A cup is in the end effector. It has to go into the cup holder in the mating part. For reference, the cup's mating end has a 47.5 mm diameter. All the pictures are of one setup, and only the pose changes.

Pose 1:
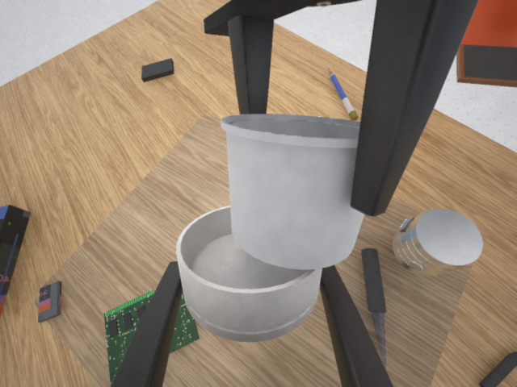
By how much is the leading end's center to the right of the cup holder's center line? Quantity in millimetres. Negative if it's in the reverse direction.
16.0

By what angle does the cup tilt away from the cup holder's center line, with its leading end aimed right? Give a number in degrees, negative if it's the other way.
-2

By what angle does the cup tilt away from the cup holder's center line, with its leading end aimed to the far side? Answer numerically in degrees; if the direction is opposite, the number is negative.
-1
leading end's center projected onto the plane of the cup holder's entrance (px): (290, 237)
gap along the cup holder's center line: 4.4 mm

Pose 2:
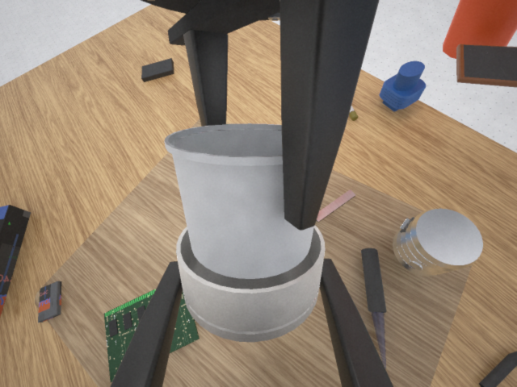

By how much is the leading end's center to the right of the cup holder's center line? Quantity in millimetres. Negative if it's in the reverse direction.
0.0

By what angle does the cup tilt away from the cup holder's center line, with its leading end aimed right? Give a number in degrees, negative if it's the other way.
0

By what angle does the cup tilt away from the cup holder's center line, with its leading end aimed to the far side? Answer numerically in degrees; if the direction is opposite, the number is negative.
0

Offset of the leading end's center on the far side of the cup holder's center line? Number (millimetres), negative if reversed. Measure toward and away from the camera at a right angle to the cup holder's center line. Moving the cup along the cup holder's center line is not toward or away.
0.0
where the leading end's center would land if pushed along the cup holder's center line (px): (251, 236)
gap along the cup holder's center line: 0.2 mm

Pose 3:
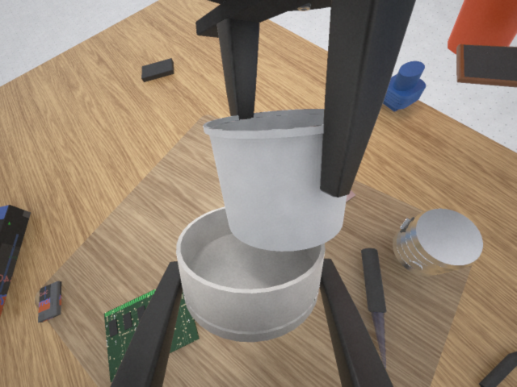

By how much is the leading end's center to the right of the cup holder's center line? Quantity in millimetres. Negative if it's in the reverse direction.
13.5

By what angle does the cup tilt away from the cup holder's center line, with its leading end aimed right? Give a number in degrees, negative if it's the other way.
5

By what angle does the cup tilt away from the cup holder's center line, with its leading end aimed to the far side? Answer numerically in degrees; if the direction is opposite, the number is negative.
0

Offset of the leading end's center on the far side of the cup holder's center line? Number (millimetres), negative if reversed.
7.8
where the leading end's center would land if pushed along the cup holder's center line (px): (283, 226)
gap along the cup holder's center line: 5.3 mm

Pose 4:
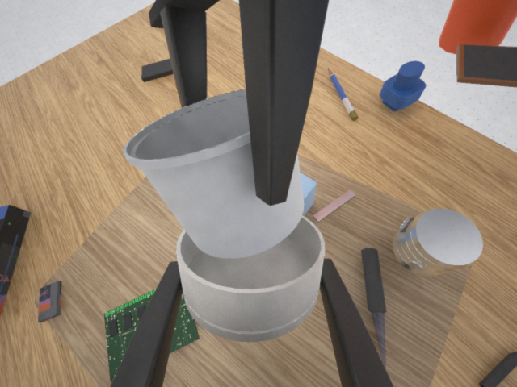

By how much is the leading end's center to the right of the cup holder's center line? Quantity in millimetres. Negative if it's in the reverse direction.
-2.0

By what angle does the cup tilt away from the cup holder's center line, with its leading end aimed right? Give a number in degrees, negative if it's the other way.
16

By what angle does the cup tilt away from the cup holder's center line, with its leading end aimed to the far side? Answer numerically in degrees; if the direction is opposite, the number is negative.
11

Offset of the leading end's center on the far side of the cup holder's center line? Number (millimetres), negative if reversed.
5.4
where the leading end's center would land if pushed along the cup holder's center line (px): (246, 228)
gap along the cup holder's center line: 8.7 mm

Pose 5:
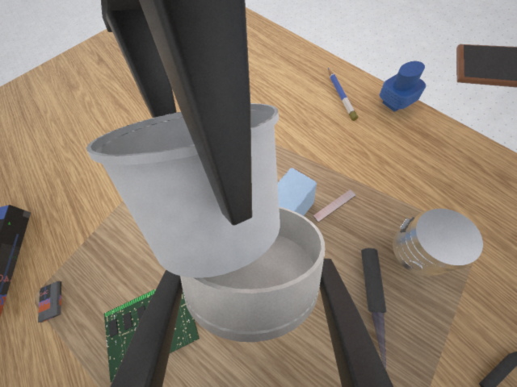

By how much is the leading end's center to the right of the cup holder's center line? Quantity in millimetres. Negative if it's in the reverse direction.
-12.8

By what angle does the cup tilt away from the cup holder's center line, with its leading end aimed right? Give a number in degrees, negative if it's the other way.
9

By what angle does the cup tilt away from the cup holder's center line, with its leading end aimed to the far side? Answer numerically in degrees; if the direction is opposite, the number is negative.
4

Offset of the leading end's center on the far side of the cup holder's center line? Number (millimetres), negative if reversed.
-1.5
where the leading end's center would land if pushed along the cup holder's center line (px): (219, 240)
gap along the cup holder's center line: 5.5 mm

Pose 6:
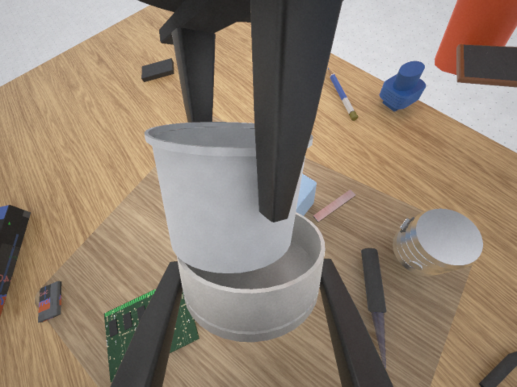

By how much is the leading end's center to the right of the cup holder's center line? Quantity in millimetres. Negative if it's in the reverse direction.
-7.5

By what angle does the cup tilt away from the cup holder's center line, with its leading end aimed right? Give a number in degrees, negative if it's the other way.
-2

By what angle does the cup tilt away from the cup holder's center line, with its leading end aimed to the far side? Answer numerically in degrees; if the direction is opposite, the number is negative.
-2

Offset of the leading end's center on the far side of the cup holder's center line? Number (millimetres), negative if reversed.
1.2
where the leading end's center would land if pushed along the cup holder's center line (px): (233, 235)
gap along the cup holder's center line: 1.2 mm
